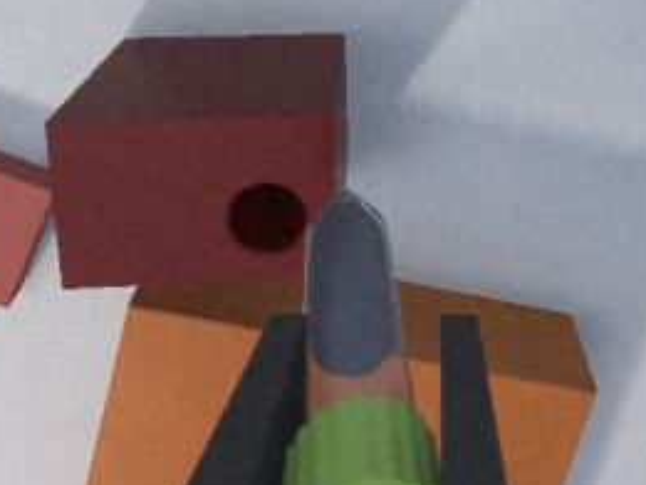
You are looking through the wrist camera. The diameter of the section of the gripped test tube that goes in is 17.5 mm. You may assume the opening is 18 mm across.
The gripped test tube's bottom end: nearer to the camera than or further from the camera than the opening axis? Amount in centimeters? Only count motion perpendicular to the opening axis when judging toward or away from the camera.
0.99 cm nearer
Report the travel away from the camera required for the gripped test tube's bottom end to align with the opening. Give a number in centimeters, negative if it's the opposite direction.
0.99
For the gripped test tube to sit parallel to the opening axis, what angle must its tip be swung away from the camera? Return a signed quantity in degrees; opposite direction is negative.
-1
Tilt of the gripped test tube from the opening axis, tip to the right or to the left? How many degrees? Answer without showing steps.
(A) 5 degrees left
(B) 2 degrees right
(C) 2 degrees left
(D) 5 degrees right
A
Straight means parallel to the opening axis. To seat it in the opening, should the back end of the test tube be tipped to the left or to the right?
left
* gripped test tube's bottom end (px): [344, 197]
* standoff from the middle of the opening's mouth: 0.24 cm
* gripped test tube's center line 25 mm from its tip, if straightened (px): [338, 268]
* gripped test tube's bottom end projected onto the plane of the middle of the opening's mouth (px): [345, 191]
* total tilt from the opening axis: 5 degrees
